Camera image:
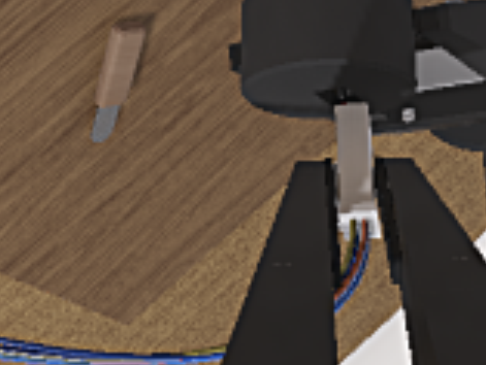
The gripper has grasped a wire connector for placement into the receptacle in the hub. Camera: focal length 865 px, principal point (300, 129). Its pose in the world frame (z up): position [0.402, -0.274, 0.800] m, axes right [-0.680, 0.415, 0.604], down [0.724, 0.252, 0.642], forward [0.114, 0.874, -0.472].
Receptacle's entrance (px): (339, 97)
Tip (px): (353, 117)
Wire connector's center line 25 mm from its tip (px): (359, 214)
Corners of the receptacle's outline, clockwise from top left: (312, 92), (344, 86), (365, 103), (334, 108)
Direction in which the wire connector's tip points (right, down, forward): [-0.02, -0.86, 0.51]
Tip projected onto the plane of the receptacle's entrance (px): (352, 95)

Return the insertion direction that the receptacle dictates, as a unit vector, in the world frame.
[-0.65, 0.00, -0.76]

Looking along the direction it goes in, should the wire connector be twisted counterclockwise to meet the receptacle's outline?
Yes.

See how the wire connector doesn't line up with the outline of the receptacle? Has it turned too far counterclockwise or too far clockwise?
clockwise

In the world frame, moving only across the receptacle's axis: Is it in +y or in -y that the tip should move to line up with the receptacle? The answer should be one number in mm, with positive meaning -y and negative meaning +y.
0.0

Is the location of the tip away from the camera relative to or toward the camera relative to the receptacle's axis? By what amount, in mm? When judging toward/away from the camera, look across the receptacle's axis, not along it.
Can't tell exactly from this view: somewhere between 6.0 mm toward and 4.0 mm away. I'd look again from closer, or from another side.

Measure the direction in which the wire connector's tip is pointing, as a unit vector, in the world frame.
[-0.55, 0.22, -0.81]

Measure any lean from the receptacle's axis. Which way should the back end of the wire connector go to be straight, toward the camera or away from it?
Away from the camera, by 14.1°.
